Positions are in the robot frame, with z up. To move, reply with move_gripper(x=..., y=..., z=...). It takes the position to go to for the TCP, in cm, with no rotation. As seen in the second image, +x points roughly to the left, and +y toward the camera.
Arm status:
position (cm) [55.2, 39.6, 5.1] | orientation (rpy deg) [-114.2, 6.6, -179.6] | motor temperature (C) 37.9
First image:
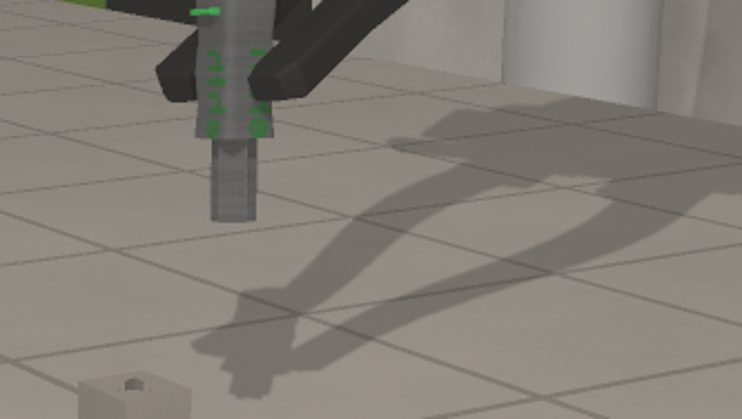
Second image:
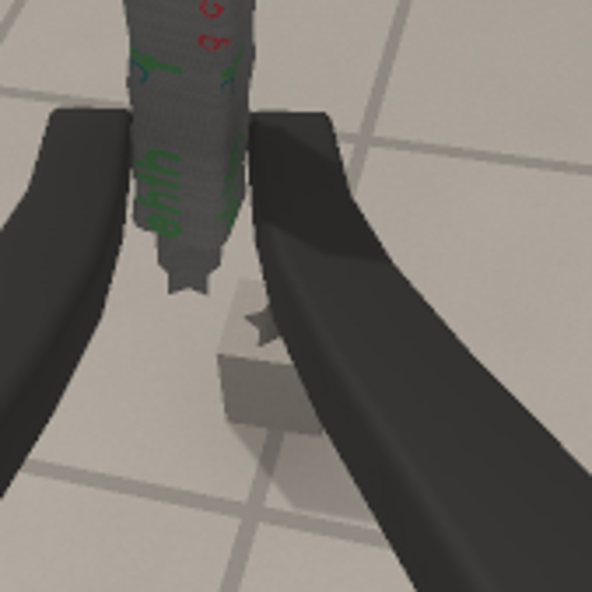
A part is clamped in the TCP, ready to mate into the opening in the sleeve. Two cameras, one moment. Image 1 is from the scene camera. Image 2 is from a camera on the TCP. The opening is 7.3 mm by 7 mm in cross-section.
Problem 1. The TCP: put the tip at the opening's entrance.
move_gripper(x=54.5, y=38.6, z=3.0)
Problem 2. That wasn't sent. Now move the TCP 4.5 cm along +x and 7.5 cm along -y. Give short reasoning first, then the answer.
Now at [55.2, 39.6, 5.1]
Move by [4.5, -7.5, 0.0]
x: 55.2 + 4.5 = 59.7
y: 39.6 - 7.5 = 32.1
z: 5.1 + 0.0 = 5.1
Answer: move_gripper(x=59.7, y=32.1, z=5.1)
